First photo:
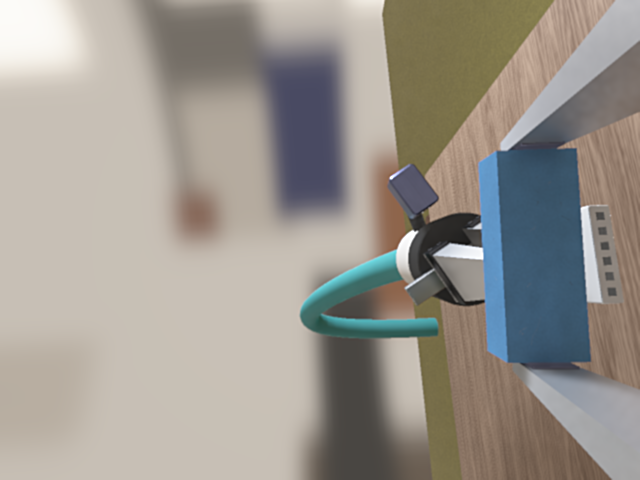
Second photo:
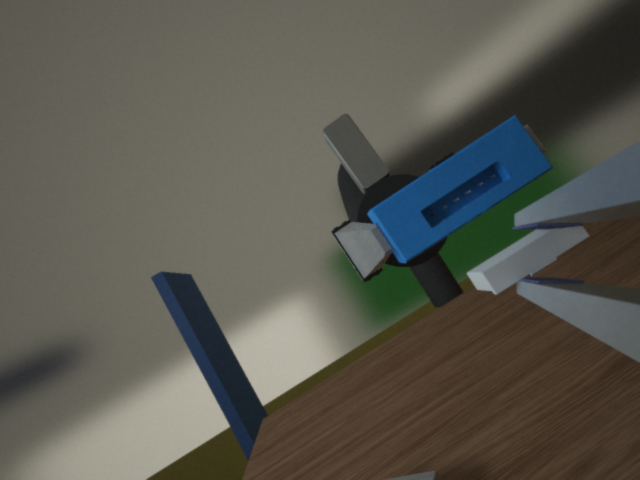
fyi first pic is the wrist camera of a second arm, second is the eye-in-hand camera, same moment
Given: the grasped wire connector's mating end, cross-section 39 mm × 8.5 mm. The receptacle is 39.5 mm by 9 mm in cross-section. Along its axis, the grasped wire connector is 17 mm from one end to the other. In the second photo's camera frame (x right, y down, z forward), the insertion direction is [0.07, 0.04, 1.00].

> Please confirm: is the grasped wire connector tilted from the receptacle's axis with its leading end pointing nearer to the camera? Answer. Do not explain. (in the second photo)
Yes
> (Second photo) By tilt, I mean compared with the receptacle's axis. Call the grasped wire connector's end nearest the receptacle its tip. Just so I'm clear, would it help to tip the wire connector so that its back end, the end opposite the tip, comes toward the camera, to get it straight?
Yes
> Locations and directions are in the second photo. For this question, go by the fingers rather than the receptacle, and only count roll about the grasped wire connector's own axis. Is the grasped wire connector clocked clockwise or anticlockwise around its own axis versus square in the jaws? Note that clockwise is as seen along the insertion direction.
Anticlockwise
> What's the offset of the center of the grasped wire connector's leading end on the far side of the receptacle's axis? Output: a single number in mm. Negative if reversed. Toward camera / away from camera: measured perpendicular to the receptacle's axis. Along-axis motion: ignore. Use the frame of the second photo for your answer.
12
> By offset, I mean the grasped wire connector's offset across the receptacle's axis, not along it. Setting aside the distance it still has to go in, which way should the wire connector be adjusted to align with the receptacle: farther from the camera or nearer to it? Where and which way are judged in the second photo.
Nearer
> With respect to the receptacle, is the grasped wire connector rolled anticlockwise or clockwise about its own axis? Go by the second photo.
Clockwise
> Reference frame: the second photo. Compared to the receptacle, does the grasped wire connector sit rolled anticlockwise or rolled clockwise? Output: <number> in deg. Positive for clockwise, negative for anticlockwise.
2
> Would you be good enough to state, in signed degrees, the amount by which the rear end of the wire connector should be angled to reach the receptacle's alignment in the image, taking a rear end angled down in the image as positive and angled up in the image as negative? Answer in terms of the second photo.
+3°
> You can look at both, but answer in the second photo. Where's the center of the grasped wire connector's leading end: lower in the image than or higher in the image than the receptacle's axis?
Lower
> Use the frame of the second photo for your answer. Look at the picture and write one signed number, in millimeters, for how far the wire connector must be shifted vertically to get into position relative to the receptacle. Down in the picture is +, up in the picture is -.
-29 mm
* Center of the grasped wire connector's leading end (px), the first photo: (606, 253)
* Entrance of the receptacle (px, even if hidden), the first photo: (525, 254)
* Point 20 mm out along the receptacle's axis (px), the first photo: (500, 255)
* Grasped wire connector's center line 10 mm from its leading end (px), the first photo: (586, 255)
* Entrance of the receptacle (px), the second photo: (465, 194)
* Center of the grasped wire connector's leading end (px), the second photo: (511, 257)
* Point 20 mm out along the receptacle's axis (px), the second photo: (485, 184)
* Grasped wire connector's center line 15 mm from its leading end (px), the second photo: (533, 254)
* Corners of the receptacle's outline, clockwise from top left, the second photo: (419, 211), (498, 159), (511, 177), (431, 228)
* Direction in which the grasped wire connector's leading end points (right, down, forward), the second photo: [0.03, 0.11, 0.99]
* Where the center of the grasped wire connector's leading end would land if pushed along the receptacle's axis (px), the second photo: (509, 257)
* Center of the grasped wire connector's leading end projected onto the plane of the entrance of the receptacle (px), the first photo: (609, 253)
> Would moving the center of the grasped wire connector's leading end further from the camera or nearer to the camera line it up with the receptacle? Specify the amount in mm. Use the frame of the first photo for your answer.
Nearer, 32 mm
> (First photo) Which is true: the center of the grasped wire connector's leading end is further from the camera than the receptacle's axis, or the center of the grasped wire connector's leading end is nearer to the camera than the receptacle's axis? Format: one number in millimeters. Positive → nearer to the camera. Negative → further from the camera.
-32
